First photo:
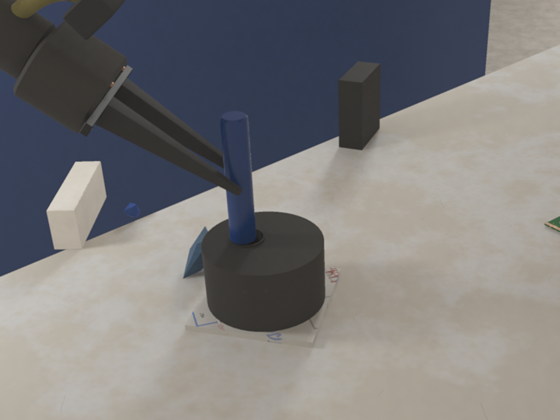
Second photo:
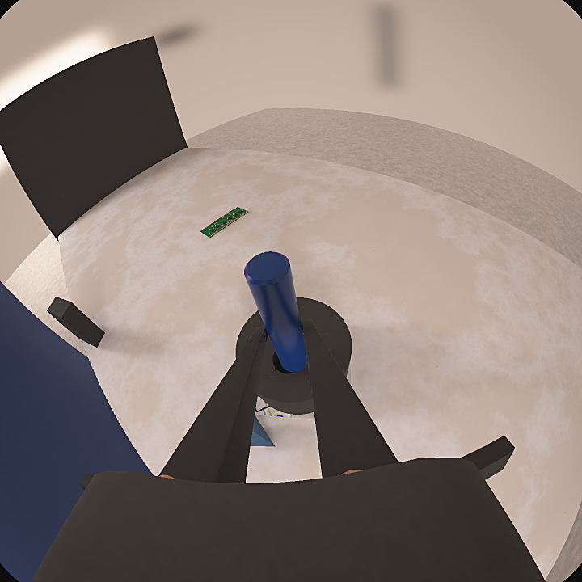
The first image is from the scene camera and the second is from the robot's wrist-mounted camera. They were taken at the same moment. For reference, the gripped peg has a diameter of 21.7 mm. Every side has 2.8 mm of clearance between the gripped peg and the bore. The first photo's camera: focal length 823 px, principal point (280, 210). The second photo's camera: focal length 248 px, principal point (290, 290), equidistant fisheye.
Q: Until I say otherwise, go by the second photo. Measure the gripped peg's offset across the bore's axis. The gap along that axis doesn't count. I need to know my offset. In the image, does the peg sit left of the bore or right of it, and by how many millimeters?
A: Right of it, 3.5 mm

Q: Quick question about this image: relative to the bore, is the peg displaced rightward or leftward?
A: It's displaced rightward.

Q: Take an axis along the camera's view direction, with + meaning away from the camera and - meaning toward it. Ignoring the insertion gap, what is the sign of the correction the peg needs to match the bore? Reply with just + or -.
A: +

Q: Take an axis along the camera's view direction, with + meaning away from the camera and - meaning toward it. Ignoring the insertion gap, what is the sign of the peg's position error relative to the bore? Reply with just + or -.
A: -

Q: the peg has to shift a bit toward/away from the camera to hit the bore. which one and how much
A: away, 3.3 mm
